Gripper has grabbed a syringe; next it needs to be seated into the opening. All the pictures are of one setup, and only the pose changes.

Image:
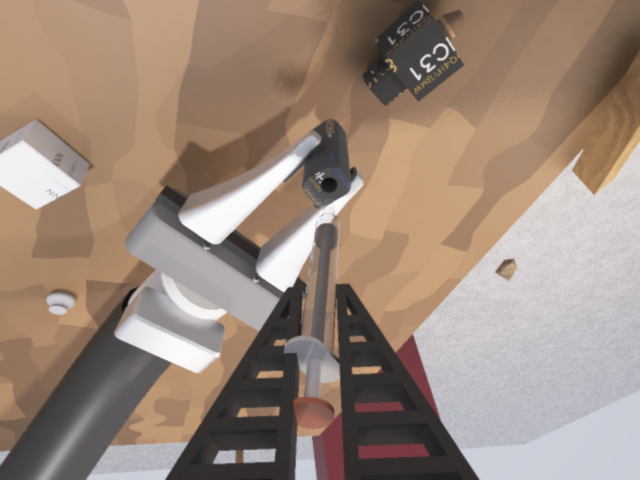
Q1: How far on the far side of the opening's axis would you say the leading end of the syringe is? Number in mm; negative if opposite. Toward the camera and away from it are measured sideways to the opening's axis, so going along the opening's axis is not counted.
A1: +3.2

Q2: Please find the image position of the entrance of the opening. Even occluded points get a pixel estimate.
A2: (329, 185)

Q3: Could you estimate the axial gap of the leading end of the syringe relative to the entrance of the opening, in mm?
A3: 9.4 mm

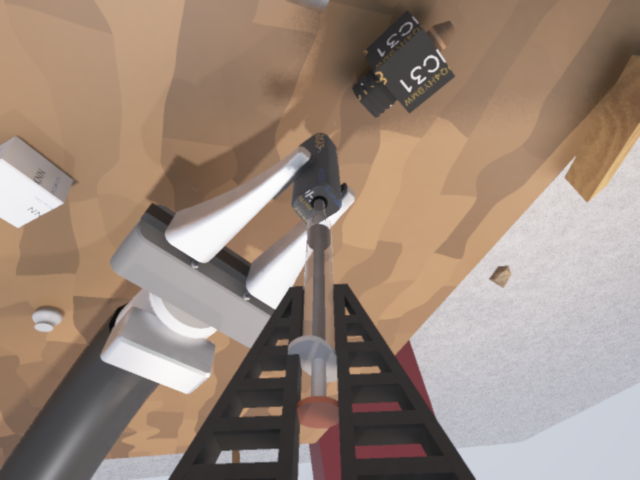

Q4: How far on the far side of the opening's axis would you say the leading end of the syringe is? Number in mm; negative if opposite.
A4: 0.0

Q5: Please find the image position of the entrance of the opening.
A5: (319, 203)

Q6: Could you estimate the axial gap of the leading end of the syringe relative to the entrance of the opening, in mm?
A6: 0.2 mm

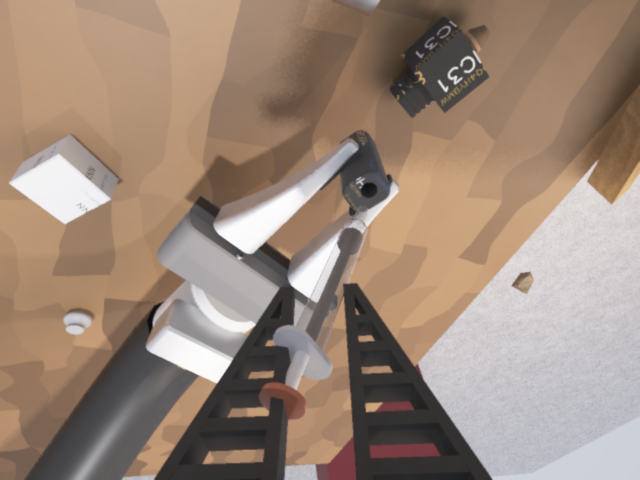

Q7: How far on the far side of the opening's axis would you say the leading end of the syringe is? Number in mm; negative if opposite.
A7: +2.5

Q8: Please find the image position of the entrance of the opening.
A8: (369, 190)

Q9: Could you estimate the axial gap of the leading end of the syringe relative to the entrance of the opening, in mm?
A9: 12.3 mm

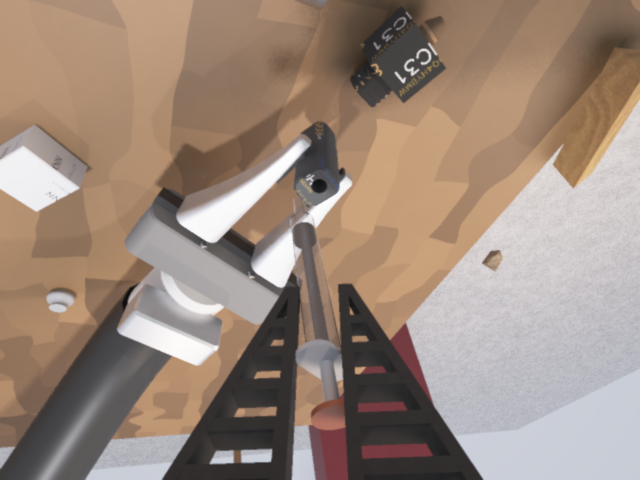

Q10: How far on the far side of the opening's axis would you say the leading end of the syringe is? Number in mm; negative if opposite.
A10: -3.7

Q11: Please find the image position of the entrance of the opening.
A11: (319, 186)

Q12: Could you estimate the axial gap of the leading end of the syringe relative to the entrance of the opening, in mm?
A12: 18.9 mm

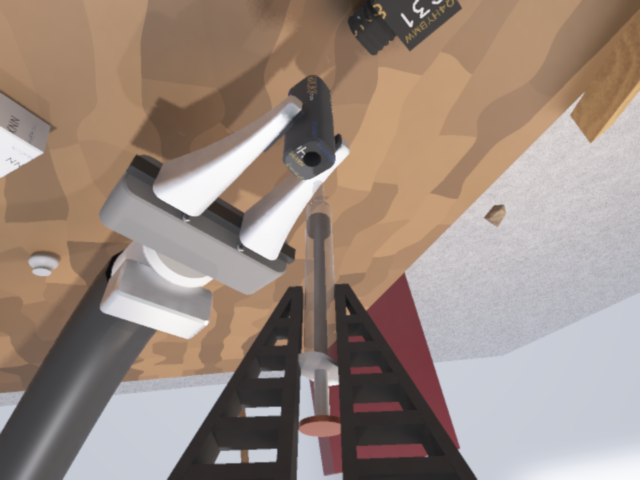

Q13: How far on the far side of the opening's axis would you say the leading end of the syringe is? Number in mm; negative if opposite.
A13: +7.7

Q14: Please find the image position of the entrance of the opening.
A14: (311, 159)

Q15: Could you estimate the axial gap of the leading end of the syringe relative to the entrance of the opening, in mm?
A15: 6.6 mm

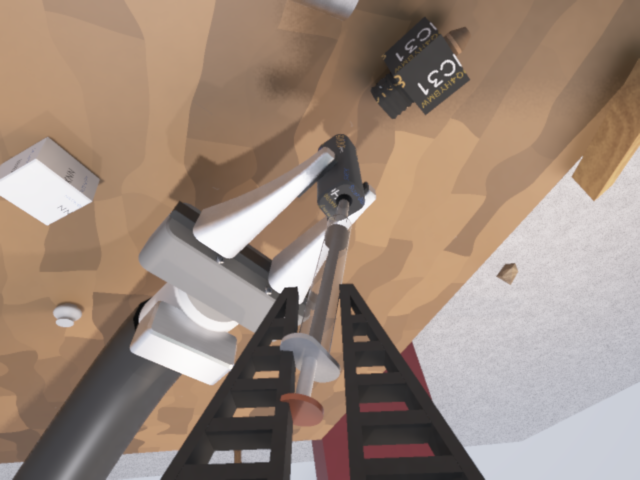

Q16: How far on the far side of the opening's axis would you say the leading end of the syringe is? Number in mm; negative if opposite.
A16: -4.2

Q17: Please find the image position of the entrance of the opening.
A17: (343, 201)

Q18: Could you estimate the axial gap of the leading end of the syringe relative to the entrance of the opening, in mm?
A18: 9.1 mm

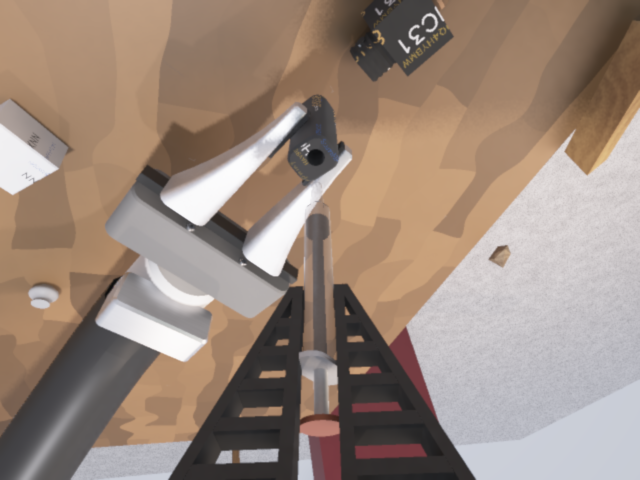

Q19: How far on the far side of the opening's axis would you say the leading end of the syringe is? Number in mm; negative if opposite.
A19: +7.7

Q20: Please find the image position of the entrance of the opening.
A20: (315, 157)

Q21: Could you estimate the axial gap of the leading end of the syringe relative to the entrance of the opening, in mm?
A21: 10.7 mm

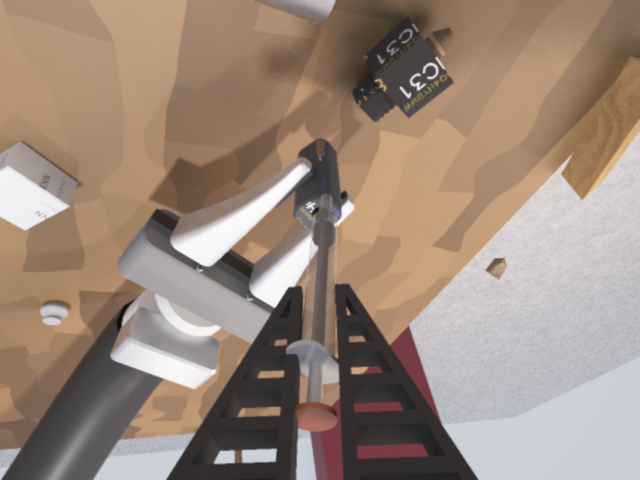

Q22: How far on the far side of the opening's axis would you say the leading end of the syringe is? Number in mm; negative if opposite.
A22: -9.8

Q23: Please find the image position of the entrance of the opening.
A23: (320, 213)

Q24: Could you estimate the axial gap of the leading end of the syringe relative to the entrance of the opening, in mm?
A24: 1.8 mm
